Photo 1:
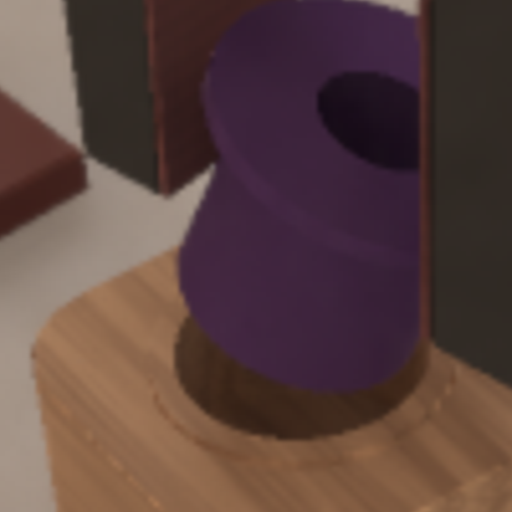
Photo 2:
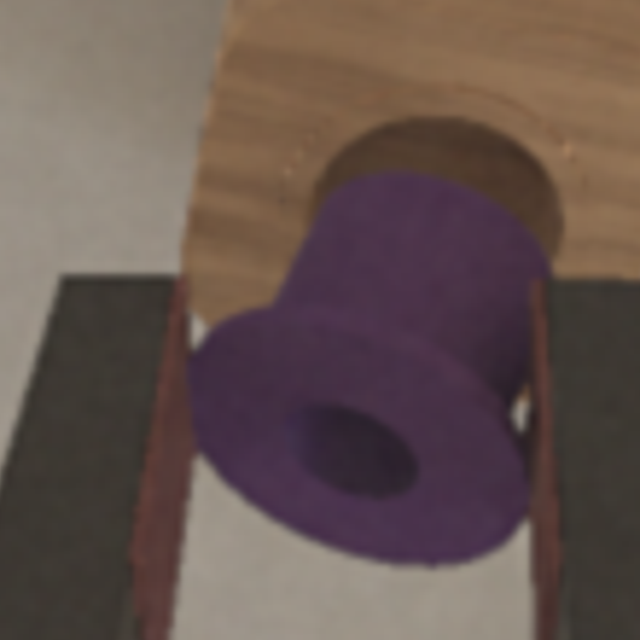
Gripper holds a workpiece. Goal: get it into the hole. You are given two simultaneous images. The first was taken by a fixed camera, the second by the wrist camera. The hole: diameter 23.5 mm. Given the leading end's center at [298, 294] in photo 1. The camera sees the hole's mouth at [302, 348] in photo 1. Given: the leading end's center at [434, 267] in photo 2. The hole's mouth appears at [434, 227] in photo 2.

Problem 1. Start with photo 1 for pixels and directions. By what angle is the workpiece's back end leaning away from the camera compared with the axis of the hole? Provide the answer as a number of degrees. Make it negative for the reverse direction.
-4
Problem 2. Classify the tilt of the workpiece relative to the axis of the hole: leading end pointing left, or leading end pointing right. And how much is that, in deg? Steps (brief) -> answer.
Leading end at [298, 294]
20 mm back along its center line: [377, 135]
If it were straight, that would be at [284, 118]
The difference has a component of 90.8 px right
At about 11.9 px/mm, that's 90.8 / 11.9 = 7.6 mm
Its back end leans asin(7.6 / 20) = 22° that way, so its leading end points left
Answer: left, 22°
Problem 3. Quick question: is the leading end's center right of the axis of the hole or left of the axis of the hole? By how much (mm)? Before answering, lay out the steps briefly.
Leading end at [298, 294], hole at [302, 348]
Gap along the axis ≈ 6.5 mm
Pushed straight in, it lands at [302, 348]
Its miss has a component of 0.1 px left
Scale that way ≈ 11.04 px/mm
Offset = 0.1 / 11.04 = 0.0 mm
Answer: 0.0 mm
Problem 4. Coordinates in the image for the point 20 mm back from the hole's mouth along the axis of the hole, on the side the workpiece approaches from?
[289, 178]
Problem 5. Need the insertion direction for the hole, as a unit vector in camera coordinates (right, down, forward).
[0.07, 0.69, 0.72]
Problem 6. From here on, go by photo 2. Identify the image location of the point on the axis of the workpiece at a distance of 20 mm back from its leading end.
[357, 436]
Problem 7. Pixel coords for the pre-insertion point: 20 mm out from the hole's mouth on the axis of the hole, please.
[434, 358]
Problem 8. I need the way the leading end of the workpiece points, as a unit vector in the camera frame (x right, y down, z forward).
[0.33, -0.72, 0.61]
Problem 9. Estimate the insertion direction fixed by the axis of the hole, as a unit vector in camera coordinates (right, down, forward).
[0.01, -0.59, 0.80]
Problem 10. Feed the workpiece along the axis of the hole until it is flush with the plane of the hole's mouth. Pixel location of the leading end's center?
[434, 226]
